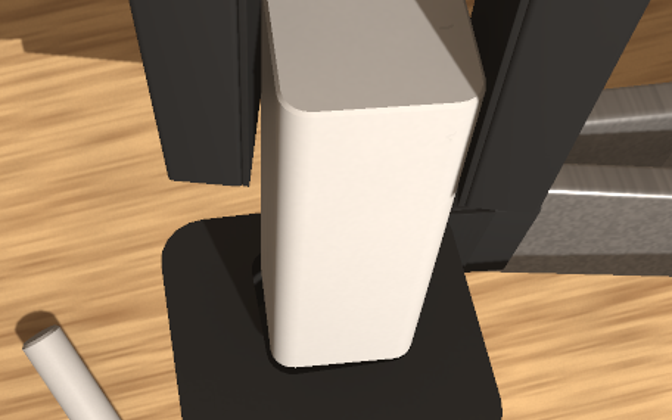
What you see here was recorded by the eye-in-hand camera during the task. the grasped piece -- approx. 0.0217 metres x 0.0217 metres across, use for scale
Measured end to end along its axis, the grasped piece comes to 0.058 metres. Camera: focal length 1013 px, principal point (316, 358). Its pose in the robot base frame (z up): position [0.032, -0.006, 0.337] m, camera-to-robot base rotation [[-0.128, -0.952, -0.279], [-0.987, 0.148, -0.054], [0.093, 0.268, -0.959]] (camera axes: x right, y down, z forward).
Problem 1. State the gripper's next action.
Twist the grasped piece 3° counterclockwise, as seen from its back end. Shift the grasped piece 1 mm left and 1 mm farther from the camera. Then slide it straight in.
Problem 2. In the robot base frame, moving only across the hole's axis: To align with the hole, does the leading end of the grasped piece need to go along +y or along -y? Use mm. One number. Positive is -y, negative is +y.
0
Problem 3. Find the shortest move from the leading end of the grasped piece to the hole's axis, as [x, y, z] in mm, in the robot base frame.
[0.8, 0.2, -0.7]
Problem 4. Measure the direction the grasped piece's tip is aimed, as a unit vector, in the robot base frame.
[-0.66, 0.07, -0.74]
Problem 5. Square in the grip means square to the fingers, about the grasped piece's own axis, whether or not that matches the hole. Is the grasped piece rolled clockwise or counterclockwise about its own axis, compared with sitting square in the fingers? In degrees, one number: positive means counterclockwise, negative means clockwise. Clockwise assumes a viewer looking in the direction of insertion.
11
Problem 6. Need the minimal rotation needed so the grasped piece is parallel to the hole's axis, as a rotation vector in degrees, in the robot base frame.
[1, 1, -1]
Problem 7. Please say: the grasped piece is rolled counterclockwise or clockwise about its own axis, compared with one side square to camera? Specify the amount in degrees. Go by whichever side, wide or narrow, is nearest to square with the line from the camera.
Counterclockwise, 14°
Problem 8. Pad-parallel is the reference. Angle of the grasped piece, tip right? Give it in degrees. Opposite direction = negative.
0
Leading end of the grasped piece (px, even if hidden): (334, 301)
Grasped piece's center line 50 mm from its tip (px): (364, 82)
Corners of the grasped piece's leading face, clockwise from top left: (261, 250), (390, 240), (411, 355), (275, 367)
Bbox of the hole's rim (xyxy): [248, 234, 417, 377]
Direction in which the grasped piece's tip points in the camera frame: [-0.05, 0.44, 0.90]
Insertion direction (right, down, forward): [-0.07, 0.45, 0.89]
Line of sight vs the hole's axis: 30°
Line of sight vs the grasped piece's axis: 30°
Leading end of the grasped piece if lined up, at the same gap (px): (332, 295)
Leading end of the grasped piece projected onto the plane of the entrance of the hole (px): (333, 309)
